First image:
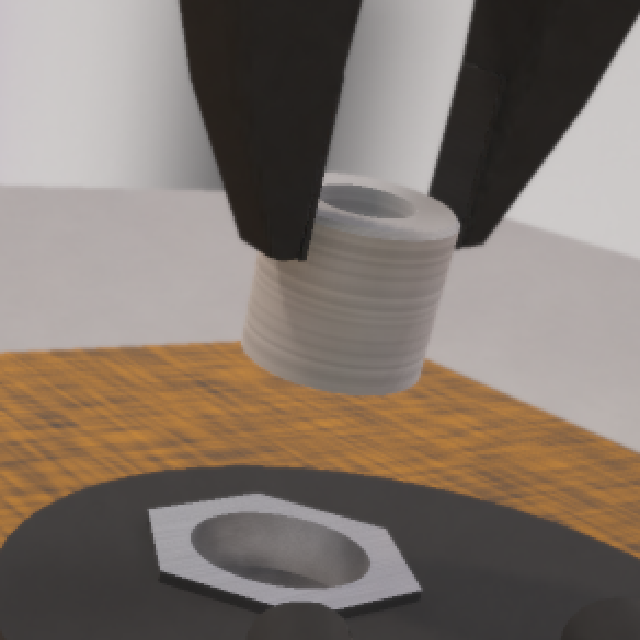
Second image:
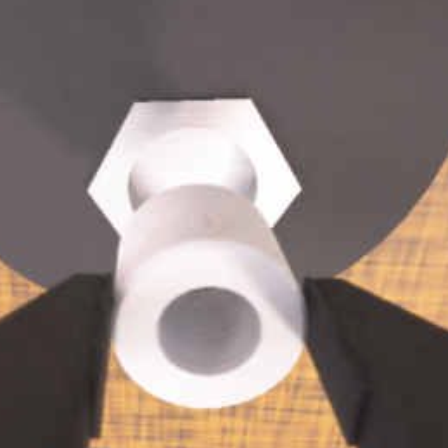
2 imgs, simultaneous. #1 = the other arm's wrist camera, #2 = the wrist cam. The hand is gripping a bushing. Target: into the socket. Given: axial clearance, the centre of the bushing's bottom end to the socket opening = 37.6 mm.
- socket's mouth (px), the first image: [280, 548]
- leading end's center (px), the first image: [330, 355]
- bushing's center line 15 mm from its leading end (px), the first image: [350, 269]
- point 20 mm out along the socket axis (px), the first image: [298, 445]
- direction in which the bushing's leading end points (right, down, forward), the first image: [-0.15, 0.83, 0.54]
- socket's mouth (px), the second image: [192, 189]
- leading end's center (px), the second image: [196, 256]
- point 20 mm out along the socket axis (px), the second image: [192, 230]
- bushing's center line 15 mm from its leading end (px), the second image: [202, 295]
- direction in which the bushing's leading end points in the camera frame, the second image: [0.04, -0.40, 0.92]
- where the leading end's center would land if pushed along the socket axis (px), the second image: [194, 174]
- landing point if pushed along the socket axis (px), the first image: [293, 558]

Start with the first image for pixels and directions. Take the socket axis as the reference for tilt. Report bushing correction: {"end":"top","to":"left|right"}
{"end":"top","to":"left"}

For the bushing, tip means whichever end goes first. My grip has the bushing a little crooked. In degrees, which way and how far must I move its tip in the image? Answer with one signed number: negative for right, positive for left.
-2°

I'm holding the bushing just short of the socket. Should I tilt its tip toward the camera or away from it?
Toward the camera.

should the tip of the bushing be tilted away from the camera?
no

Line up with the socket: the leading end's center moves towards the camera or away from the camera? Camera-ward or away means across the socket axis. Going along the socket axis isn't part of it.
away

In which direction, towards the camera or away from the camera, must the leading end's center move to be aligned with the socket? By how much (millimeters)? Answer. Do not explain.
4 mm away

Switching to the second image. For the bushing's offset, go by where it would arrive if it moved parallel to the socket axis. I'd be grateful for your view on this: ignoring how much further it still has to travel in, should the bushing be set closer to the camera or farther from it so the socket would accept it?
farther

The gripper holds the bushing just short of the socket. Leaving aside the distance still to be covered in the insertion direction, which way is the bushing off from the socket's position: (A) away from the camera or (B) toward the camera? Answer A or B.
B
